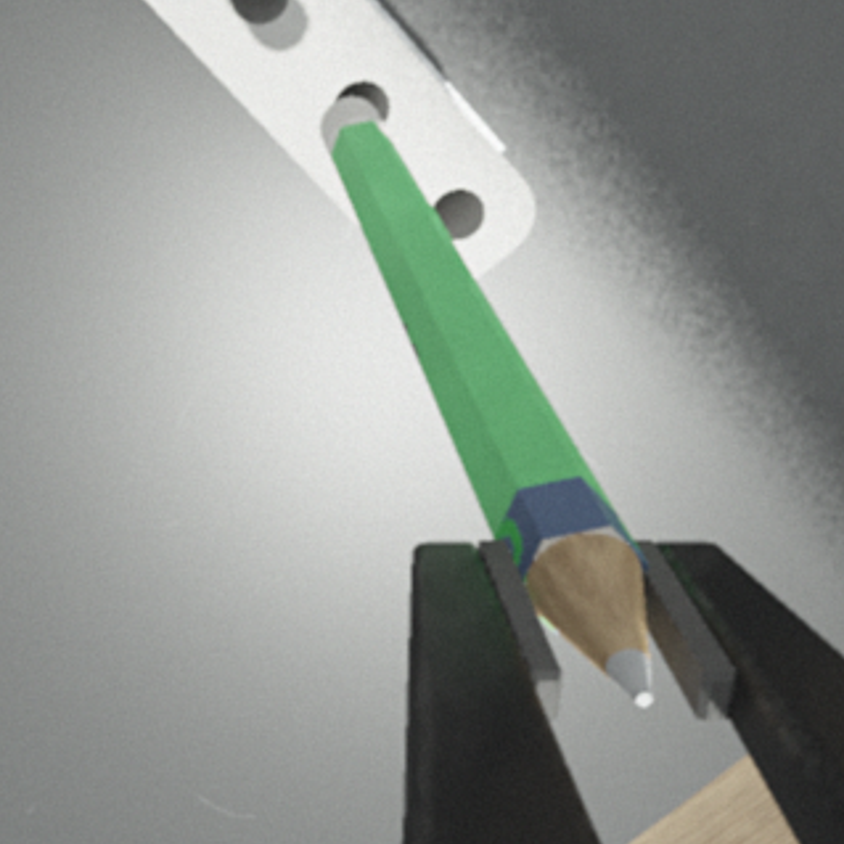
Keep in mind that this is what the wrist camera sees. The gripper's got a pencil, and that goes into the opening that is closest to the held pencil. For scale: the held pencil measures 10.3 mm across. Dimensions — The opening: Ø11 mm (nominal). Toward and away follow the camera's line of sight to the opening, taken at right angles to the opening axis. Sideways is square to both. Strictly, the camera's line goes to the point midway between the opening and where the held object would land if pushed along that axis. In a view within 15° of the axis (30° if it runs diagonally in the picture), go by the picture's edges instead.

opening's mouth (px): [361, 108]
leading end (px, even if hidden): [349, 125]
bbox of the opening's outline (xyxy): [332, 80, 390, 136]
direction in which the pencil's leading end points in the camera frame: [-0.03, -0.35, 0.94]
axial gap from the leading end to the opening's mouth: 23.2 mm
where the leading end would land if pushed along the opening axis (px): [332, 91]
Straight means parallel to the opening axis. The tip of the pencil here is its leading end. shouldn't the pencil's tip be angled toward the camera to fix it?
no
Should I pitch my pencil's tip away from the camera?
Yes.
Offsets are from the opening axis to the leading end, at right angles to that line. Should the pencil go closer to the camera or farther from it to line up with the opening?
Farther
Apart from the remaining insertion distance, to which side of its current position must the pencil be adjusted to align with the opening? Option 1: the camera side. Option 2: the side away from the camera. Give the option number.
2
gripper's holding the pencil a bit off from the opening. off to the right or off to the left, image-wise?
to the left
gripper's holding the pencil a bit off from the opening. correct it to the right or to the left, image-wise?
to the right
